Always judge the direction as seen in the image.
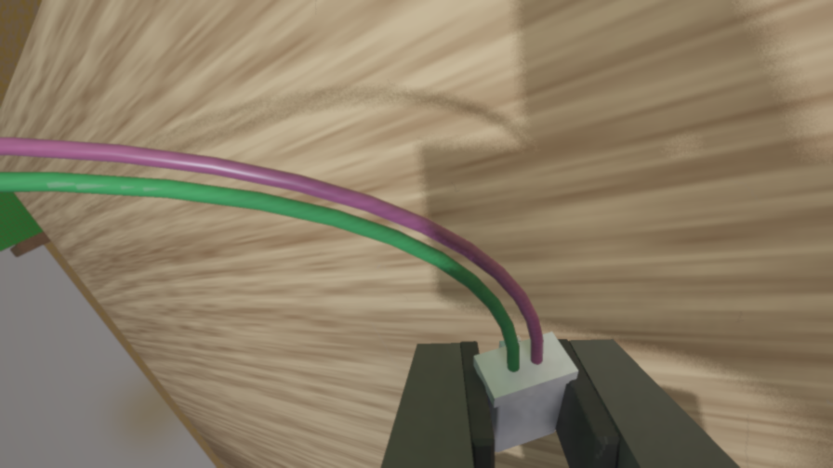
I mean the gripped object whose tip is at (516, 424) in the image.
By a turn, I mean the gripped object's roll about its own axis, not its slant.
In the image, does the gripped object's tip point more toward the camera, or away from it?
away
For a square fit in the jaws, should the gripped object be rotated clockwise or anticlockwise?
clockwise
